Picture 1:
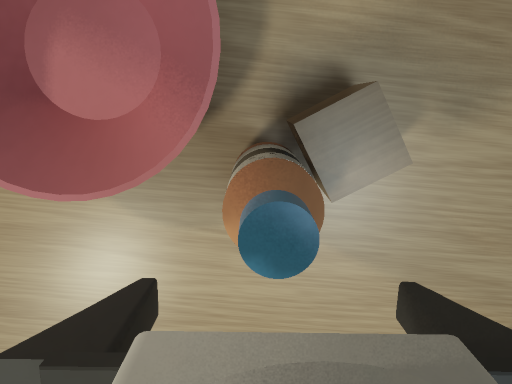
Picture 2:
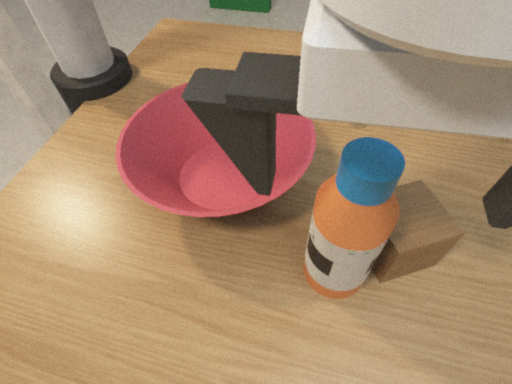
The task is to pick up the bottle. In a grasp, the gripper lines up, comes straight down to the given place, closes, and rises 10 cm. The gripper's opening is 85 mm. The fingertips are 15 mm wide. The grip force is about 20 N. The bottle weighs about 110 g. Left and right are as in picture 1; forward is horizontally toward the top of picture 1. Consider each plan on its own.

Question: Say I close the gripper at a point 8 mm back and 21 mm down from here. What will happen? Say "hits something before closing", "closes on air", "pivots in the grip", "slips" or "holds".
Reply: closes on air

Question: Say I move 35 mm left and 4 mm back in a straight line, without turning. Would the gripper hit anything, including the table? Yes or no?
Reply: No

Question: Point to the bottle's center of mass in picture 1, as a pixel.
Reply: (270, 195)
